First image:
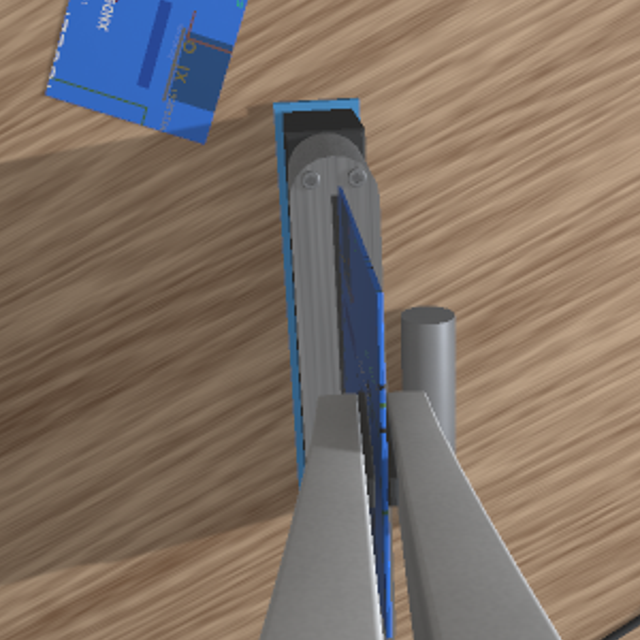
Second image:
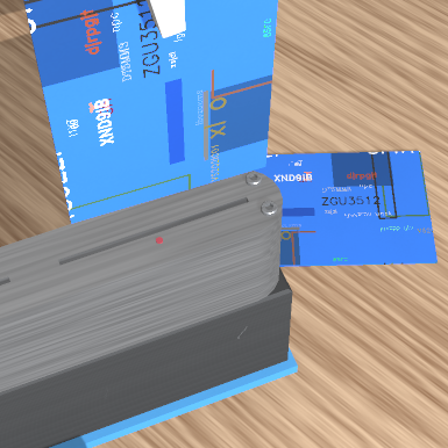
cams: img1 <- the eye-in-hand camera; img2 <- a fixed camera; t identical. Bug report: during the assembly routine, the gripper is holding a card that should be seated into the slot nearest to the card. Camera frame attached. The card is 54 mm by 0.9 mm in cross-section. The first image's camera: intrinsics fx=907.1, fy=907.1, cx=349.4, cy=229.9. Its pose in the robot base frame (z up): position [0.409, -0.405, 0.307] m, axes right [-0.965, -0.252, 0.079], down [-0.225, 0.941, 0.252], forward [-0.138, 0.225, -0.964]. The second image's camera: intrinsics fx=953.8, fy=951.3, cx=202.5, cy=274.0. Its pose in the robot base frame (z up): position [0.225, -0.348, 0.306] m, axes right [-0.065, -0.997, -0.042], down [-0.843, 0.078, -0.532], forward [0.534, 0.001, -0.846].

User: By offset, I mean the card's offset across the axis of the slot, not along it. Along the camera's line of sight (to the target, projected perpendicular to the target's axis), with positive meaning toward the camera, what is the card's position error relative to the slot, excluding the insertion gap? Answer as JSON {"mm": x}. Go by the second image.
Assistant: {"mm": -1.1}
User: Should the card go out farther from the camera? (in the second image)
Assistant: No
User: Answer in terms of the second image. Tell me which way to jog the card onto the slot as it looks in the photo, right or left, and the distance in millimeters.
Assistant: Left, 5.3 millimeters
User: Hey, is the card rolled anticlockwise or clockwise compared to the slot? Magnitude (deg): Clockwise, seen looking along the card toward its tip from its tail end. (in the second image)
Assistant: 1° clockwise
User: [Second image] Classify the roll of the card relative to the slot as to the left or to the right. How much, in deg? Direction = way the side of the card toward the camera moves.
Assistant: 1° left
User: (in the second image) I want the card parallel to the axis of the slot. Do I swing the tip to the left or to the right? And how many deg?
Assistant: 2° right
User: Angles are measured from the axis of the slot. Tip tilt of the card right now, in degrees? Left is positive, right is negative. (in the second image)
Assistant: +2°
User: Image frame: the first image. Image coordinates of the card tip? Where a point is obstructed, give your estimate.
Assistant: [343, 299]
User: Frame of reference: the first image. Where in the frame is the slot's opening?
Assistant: [339, 301]
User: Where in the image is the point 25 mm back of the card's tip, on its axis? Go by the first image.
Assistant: [351, 334]
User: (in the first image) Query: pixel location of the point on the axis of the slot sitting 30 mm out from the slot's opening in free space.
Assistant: [349, 346]
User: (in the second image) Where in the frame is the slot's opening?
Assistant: [155, 230]
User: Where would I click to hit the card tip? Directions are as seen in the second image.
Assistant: [170, 193]
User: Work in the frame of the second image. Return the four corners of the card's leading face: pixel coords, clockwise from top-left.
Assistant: [75, 220], [259, 166], [261, 168], [76, 222]
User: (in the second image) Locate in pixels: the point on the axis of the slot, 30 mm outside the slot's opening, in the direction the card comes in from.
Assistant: [144, 161]
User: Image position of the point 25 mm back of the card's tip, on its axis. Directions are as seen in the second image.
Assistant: [166, 130]
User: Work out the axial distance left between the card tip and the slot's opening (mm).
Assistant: 14.1
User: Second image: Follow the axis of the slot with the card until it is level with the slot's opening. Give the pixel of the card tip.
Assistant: [173, 224]
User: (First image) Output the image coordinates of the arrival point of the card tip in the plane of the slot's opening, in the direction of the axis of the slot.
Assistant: [339, 280]
